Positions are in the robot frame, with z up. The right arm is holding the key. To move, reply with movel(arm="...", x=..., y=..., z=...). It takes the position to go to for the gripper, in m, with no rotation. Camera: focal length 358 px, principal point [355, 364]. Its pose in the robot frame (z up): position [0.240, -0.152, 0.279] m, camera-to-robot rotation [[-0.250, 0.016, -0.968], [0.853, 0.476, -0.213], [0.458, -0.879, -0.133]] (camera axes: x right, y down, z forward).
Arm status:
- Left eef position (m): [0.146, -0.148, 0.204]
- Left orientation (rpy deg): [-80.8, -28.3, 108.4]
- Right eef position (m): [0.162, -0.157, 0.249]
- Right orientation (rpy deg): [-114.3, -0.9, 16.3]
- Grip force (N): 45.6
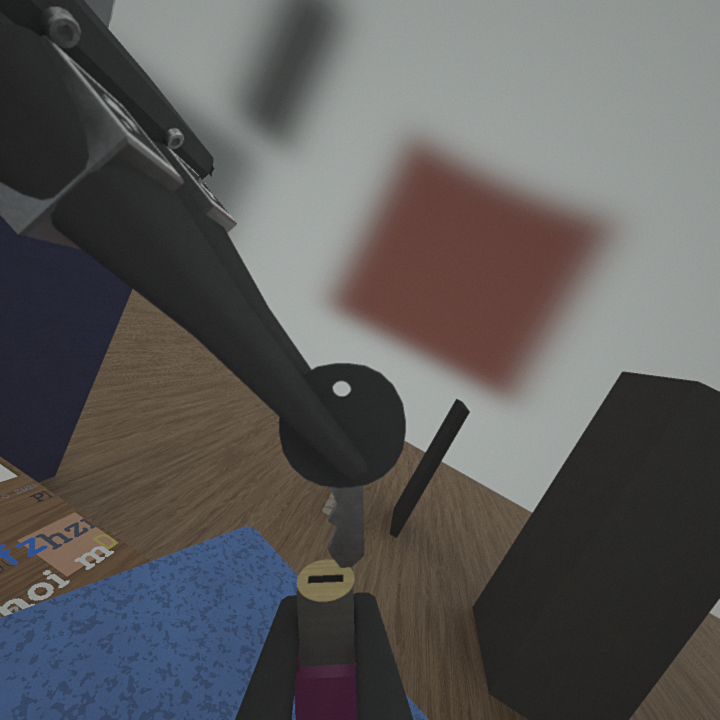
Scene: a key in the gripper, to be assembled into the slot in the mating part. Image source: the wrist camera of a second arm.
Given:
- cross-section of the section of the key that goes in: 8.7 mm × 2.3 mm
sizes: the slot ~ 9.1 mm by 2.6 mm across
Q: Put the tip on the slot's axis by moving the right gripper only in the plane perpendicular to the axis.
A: movel(arm="right", x=0.158, y=-0.163, z=0.246)

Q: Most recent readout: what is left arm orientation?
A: [-80.8, -28.3, 108.4]

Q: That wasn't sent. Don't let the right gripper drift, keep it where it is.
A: movel(arm="right", x=0.162, y=-0.157, z=0.249)
